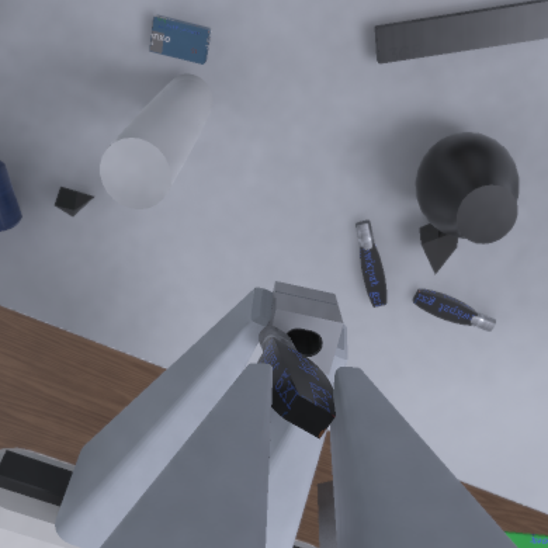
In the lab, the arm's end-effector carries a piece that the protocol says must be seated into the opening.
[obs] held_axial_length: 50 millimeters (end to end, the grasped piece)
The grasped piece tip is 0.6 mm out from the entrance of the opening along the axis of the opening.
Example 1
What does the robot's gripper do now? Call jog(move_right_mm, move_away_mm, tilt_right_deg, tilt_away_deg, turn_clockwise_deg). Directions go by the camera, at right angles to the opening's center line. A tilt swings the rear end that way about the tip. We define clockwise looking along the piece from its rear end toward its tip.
jog(6.7, 1.5, -7, 5, -21)

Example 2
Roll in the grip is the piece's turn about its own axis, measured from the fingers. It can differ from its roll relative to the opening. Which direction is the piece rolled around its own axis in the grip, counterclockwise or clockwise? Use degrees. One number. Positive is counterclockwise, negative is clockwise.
-30.7

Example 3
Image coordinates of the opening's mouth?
[303, 342]

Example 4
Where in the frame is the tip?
[274, 339]

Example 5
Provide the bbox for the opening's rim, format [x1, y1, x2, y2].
[285, 329, 320, 355]

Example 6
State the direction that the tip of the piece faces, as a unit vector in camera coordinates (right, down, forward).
[-0.12, -0.33, 0.93]

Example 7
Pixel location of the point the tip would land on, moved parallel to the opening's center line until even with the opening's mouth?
[274, 338]

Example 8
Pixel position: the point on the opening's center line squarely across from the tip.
[303, 343]

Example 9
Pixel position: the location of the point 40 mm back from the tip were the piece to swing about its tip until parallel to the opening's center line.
[276, 417]
